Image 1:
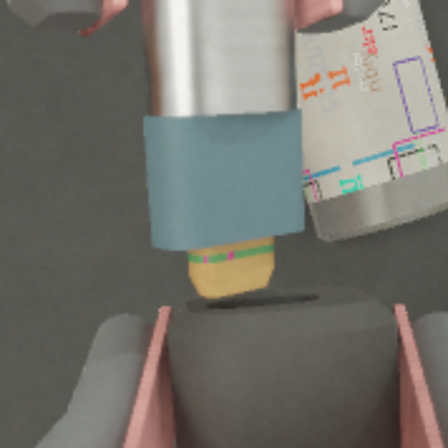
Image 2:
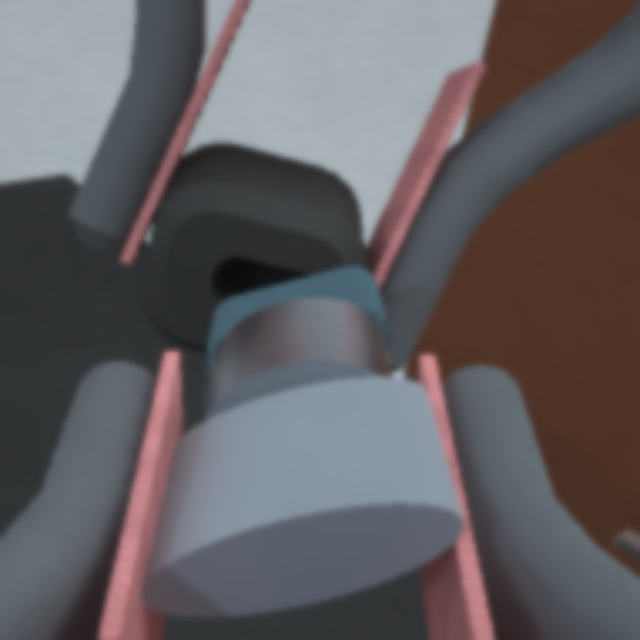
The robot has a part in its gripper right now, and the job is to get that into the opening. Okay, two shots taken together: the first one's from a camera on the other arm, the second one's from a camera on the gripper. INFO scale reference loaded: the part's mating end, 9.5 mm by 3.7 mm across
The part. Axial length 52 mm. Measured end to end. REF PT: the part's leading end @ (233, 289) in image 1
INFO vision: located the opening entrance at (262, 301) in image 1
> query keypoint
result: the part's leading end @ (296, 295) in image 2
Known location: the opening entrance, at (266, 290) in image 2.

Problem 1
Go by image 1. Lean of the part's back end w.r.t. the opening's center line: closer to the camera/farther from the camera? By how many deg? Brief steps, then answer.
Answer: If it were straight, the part would be seen about 83° from end-on
It's seen about 77° from end-on
Its back end leans 83 - 77 = 6° closer to the camera, so its tip points farther from the camera
Answer: 6° closer
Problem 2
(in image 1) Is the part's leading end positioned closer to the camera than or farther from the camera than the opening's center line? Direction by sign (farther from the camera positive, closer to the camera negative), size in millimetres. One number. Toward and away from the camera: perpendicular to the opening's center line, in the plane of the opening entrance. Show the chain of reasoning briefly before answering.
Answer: Image 1: tip at (233, 289), opening at (262, 301)
Image 2: tip at (296, 295), opening at (266, 290)
Let g be the gap along the axis, d the offset away from image 1's camera, and s the offset to the right in image 1
s ≈ -2.8 mm
In image 1 it looks 1.4 mm out along the axis: 0.99 g + 0.14 d = 1.4
In image 2 it looks 0.2 mm out along the axis: 0.41 g + 0.87 d - 0.28 s = 0.2
Solving: g = 1.6 mm, d = -1.4 mm
Answer: -1.4
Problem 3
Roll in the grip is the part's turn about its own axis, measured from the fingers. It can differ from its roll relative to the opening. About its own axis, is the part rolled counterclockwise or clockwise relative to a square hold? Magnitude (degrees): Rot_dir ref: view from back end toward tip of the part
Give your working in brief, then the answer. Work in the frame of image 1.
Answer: Across its tip, its midline runs from (203, 296) to (262, 283)
Square in the fingers, that would run from (198, 294) to (268, 285)
So it's rolled about 16° counterclockwise
Answer: 16° counterclockwise
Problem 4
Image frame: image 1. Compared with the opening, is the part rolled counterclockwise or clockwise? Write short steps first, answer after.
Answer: Across its tip, its midline runs from (203, 296) to (262, 283)
Matched to the opening, that would run from (196, 292) to (271, 286)
So it's rolled about 31° counterclockwise
Answer: counterclockwise
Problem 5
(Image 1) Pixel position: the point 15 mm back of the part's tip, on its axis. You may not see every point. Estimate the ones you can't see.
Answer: (226, 136)
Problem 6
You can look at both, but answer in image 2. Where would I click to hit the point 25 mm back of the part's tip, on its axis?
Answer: (297, 390)
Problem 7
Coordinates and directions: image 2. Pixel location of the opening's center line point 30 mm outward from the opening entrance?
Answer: (255, 440)
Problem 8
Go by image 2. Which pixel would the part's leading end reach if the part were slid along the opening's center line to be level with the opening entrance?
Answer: (296, 289)
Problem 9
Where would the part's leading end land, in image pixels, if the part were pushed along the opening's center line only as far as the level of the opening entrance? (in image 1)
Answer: (235, 305)
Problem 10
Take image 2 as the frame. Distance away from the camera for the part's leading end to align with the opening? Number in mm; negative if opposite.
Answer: 0.3
